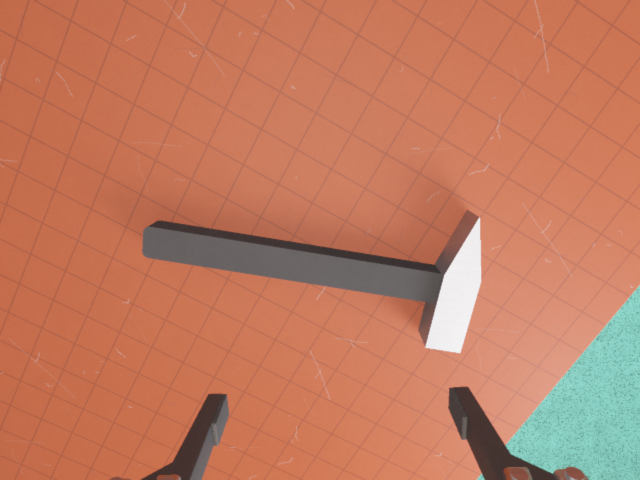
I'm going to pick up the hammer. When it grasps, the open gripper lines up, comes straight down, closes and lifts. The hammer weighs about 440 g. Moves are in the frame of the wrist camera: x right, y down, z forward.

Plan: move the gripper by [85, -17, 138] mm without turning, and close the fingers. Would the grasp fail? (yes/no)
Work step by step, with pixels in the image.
Open fingertips: [388, 304] and [507, 300]
Their height above the table: 14 mm
Way in: clear.
The fingers overlap it by 12 mm from their tips.
Width at the pads: 27 mm
Once gripped, the pads press on it about 15° from head-on.
Weight: about 440 g
Center of mass: [432, 288], 12 mm horizontally from the middle of where it's gripped
The pads can hold that.
Answer: no
